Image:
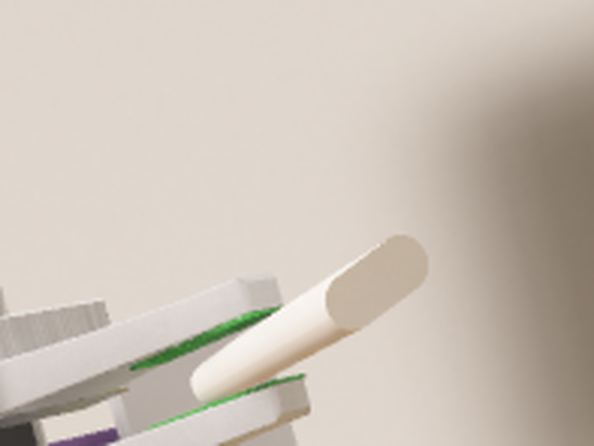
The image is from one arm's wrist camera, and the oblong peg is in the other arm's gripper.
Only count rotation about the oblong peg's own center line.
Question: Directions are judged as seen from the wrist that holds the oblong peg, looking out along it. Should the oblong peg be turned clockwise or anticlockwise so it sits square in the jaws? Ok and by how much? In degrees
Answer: 20° anticlockwise
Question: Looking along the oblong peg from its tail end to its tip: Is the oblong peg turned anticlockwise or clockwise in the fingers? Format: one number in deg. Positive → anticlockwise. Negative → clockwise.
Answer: -20
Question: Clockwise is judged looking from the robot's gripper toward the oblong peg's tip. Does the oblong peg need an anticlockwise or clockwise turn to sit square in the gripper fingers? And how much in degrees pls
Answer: 20° anticlockwise
